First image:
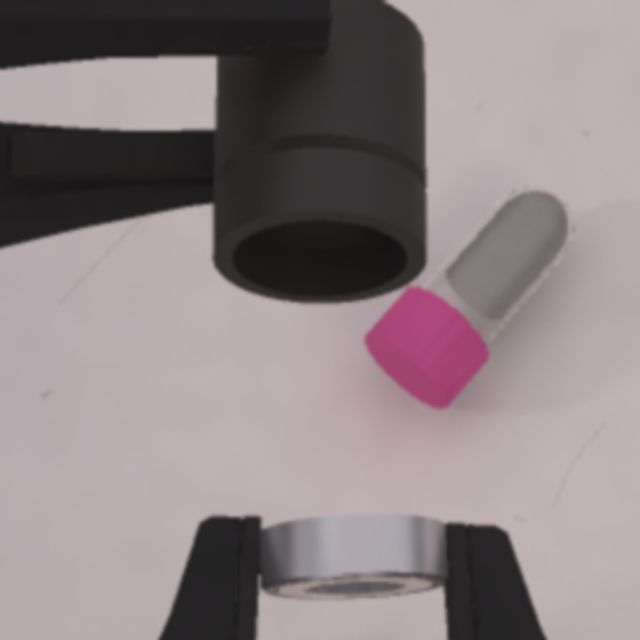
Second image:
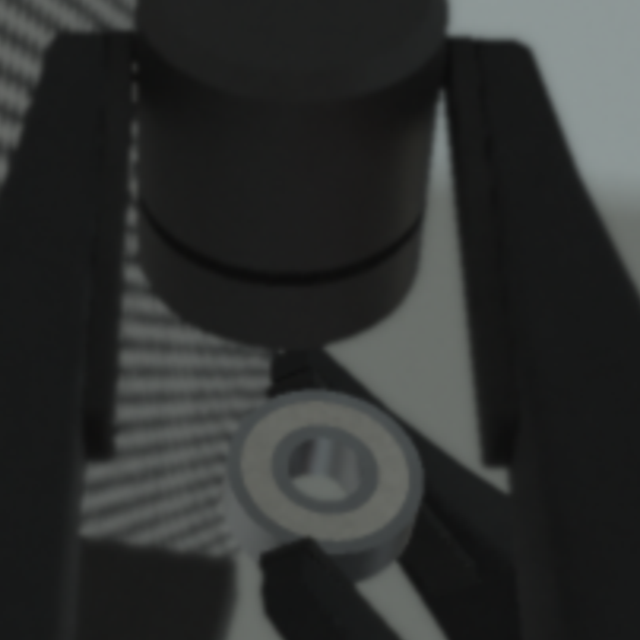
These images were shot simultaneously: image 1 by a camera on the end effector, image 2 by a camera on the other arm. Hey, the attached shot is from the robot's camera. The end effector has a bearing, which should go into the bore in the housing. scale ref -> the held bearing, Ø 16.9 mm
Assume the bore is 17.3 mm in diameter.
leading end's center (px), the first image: (352, 530)
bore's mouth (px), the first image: (319, 260)
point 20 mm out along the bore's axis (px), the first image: (318, 455)
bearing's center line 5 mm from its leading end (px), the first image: (354, 585)
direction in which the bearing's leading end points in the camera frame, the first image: [-0.04, -0.99, 0.13]
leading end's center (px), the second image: (325, 468)
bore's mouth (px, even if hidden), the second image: (278, 245)
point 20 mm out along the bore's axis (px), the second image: (268, 424)
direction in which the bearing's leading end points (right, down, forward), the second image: [0.10, -0.72, -0.69]
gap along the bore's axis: 29 mm
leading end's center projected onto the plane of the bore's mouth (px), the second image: (346, 222)
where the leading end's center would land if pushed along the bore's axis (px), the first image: (351, 238)

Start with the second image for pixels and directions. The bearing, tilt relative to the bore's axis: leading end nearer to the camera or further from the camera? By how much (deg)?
nearer, 3 degrees

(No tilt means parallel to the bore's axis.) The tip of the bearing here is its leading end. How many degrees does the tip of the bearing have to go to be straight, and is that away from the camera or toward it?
3°, away from the camera

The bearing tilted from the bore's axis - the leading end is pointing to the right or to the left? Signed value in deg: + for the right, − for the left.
5

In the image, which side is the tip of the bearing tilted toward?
Right

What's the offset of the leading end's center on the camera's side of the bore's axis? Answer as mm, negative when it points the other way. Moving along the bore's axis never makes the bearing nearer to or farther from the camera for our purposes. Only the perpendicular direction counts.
-3

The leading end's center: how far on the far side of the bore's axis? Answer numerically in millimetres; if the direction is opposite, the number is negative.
3
